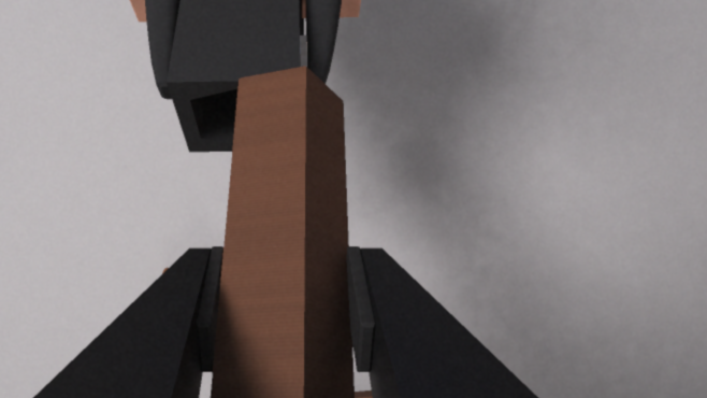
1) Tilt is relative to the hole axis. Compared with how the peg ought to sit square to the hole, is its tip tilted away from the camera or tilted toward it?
Toward it
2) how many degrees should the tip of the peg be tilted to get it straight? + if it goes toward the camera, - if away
-3.4°
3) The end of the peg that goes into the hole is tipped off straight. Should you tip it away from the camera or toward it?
away
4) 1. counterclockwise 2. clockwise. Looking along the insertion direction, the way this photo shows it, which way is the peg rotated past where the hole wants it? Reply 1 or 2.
2
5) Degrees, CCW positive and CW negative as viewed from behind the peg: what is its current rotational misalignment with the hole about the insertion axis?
-1.7°
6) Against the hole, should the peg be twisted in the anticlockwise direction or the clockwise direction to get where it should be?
anticlockwise
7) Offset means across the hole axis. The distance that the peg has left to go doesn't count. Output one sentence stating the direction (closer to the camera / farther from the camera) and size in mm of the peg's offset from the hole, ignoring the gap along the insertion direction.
The peg is 10 mm closer to the camera.
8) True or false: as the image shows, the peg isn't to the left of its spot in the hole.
True
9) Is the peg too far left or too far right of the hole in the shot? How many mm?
Right, 11 mm
